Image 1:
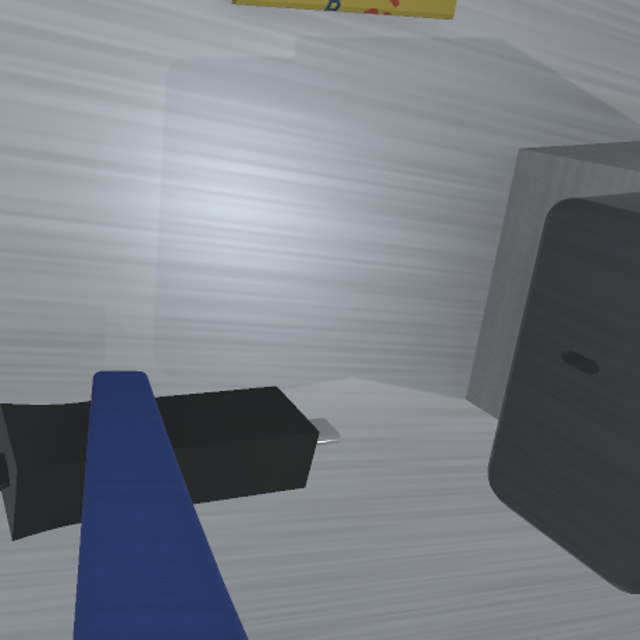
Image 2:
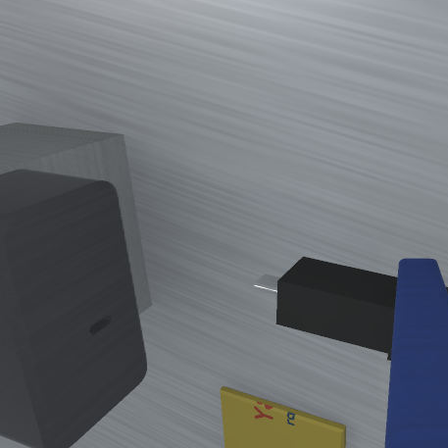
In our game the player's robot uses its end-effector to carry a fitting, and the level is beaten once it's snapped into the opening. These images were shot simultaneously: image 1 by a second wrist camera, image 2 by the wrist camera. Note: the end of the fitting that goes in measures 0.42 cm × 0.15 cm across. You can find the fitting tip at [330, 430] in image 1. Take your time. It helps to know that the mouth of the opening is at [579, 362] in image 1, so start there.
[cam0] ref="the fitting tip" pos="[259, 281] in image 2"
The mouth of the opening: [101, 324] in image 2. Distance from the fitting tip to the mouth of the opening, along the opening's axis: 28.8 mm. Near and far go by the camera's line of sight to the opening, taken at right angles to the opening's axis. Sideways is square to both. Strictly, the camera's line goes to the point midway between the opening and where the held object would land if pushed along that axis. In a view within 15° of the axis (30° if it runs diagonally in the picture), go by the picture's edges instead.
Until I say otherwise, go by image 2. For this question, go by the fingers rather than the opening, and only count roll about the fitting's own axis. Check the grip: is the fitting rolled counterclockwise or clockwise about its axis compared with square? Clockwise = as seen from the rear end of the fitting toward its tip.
clockwise

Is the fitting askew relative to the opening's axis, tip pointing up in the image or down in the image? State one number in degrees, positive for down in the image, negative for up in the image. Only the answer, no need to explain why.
-1

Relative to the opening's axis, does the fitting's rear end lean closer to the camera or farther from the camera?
farther

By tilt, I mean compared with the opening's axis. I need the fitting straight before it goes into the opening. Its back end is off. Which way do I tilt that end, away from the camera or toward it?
Toward the camera.

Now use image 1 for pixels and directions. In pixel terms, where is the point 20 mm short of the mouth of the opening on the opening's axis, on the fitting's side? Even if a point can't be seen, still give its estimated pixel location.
[454, 387]

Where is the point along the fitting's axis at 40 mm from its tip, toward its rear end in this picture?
[23, 466]

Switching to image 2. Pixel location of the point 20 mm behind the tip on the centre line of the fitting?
[365, 307]

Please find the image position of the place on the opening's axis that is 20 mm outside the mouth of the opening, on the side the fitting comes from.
[190, 348]

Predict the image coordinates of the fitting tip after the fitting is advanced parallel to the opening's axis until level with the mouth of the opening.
[132, 255]

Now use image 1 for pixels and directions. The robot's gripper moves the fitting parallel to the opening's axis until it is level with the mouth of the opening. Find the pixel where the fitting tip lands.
[500, 394]

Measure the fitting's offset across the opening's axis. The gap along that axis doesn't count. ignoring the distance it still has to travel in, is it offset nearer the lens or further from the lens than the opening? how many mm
further from the lens, 13.0 mm

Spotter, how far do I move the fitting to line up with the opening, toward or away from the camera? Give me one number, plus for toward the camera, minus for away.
+13.0 mm

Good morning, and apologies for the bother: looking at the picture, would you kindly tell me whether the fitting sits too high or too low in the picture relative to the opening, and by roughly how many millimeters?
Too low, by 1.9 mm

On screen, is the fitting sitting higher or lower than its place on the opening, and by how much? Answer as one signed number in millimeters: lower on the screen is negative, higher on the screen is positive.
-1.9 mm
